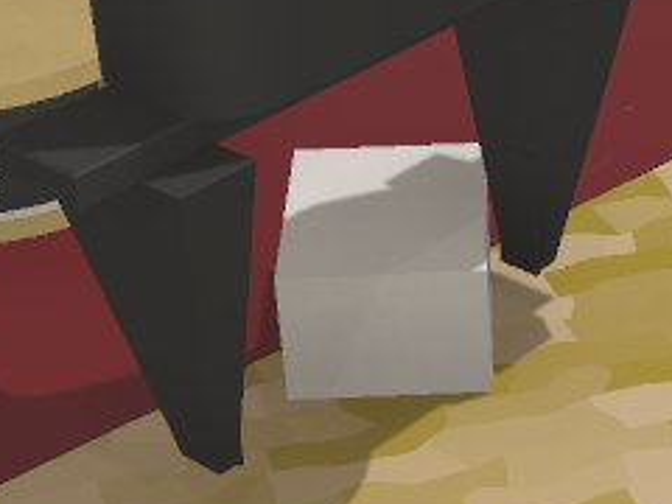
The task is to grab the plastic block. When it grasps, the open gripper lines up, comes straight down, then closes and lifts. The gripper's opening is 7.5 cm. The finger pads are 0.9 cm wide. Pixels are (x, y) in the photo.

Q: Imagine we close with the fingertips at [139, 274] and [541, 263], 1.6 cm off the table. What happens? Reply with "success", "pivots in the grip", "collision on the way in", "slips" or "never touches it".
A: success
